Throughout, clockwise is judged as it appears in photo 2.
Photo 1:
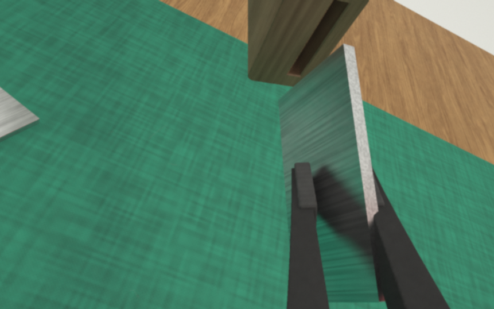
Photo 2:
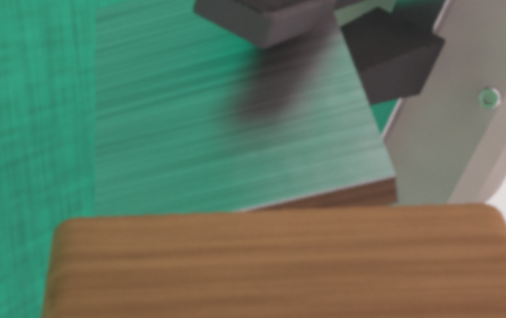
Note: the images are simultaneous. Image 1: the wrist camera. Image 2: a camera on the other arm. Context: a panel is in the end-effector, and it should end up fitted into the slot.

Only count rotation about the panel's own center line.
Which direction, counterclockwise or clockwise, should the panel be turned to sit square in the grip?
clockwise
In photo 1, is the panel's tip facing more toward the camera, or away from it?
away
